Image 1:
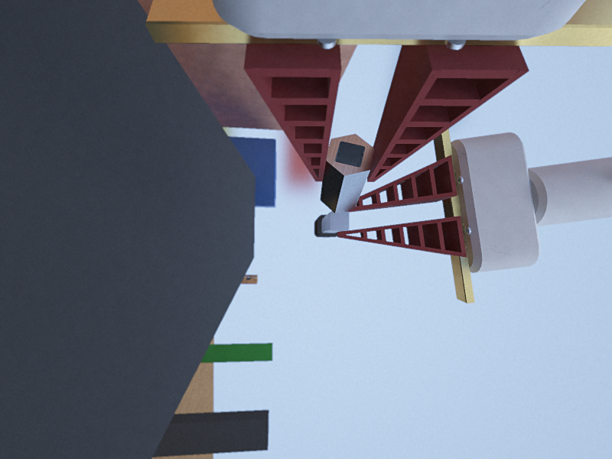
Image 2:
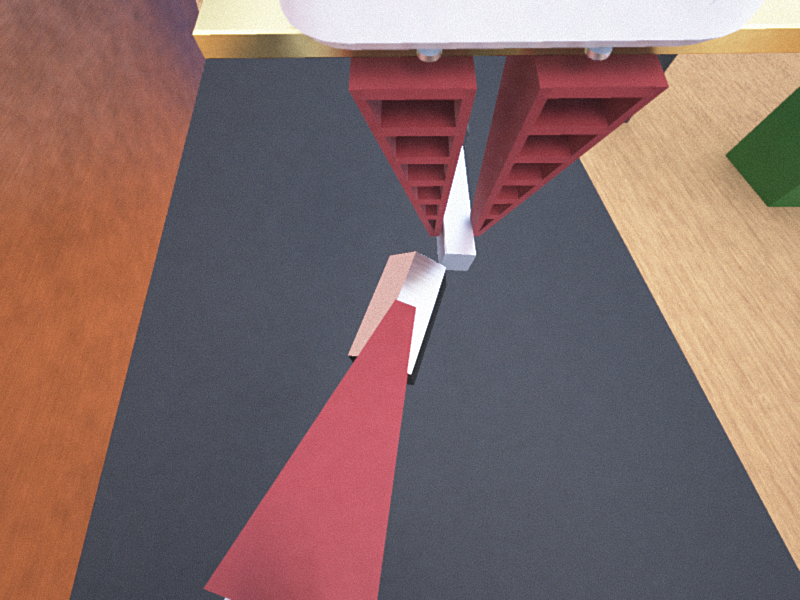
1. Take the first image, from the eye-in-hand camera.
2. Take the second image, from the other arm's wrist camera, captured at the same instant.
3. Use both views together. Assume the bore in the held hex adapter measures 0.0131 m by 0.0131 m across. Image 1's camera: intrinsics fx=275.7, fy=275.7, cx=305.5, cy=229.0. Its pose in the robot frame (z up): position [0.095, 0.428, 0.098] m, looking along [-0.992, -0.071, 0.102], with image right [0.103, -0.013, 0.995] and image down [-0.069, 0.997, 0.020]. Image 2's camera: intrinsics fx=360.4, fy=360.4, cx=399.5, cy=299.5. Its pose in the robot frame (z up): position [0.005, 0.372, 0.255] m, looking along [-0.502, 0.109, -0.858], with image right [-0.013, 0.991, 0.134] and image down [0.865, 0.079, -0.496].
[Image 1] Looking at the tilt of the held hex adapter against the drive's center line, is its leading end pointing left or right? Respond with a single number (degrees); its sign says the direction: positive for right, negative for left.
1
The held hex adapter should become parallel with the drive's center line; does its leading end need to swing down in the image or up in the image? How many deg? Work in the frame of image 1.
Up, 20°
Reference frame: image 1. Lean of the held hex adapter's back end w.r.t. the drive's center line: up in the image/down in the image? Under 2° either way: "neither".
Up
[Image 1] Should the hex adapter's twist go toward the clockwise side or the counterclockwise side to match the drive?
counterclockwise
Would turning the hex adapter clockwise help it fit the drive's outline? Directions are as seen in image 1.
No.
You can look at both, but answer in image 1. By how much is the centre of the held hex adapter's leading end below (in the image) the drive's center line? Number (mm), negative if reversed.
-16
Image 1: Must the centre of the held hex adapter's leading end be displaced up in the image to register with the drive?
No
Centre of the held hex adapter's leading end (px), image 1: (339, 195)
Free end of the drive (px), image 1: (339, 220)
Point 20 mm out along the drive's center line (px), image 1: (344, 218)
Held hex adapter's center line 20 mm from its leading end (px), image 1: (343, 179)
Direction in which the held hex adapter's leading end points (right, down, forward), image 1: [-0.01, 0.37, 0.93]
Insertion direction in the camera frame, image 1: [-0.02, 0.03, 1.00]
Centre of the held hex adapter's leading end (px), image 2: (418, 270)
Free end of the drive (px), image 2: (456, 262)
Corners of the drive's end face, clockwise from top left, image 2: (445, 253), (476, 255), (467, 270), (438, 269)
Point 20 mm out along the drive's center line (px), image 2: (460, 306)
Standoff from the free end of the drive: 4 mm
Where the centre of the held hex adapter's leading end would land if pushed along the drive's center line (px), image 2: (418, 261)
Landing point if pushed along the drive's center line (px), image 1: (338, 196)
